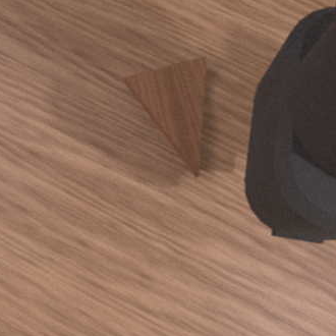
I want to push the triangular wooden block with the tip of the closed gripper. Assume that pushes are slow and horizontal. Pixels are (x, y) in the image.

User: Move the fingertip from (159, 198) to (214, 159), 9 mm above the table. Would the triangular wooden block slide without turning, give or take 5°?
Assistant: No.
